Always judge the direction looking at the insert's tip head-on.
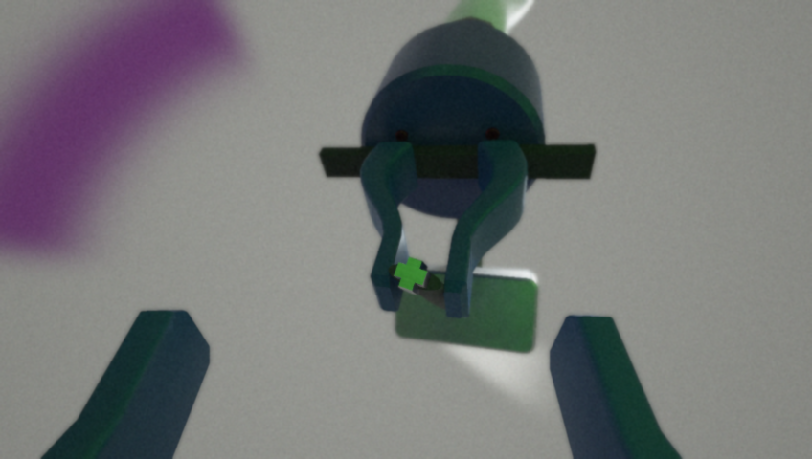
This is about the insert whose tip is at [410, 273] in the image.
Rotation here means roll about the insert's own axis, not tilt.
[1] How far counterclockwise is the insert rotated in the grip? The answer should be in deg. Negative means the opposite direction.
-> -14
